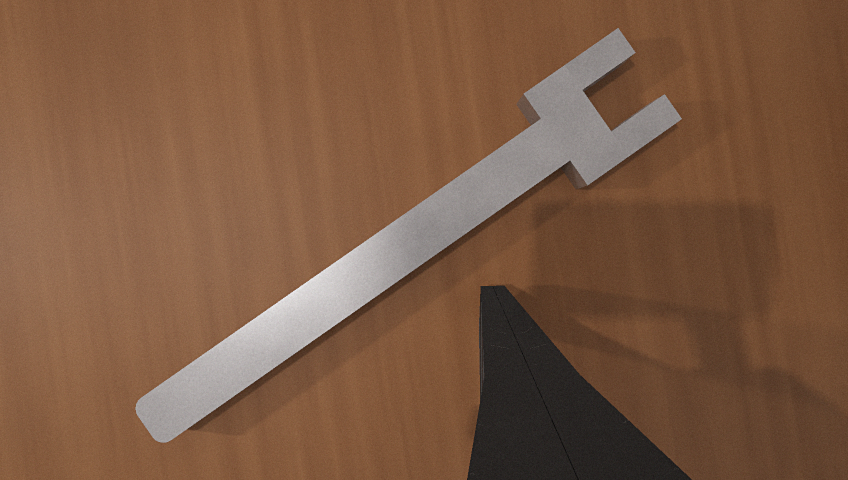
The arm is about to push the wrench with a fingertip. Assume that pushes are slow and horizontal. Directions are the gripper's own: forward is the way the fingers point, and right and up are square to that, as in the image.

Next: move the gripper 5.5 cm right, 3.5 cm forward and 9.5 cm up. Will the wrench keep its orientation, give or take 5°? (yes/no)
no

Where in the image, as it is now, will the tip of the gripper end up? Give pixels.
[636, 20]

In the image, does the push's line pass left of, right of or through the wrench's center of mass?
Right of it
